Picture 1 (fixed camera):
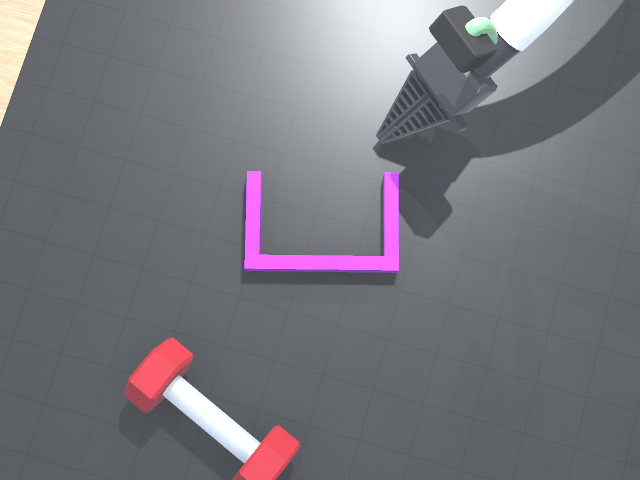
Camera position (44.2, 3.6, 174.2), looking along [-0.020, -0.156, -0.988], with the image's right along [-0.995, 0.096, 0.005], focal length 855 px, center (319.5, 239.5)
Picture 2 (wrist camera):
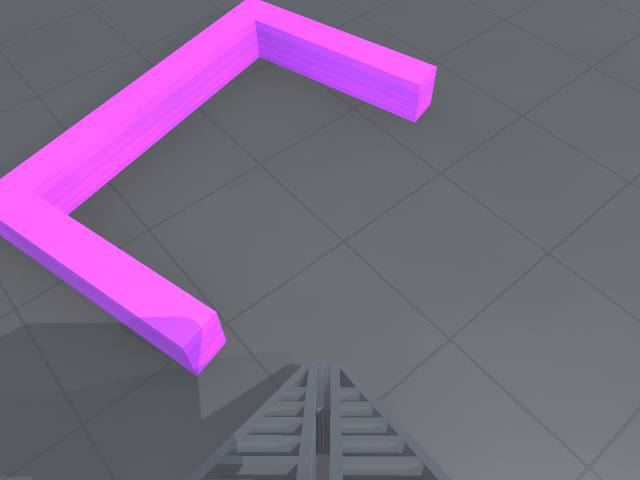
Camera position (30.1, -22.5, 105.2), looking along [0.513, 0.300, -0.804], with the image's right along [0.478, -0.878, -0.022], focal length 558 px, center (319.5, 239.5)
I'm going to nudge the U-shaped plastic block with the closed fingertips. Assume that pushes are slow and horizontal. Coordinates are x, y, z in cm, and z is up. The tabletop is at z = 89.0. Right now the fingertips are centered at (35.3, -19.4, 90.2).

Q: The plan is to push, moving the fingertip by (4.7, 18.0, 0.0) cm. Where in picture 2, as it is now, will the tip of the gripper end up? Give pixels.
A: (1, 97)

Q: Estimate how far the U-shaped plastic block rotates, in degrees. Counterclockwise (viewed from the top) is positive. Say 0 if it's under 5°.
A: -40
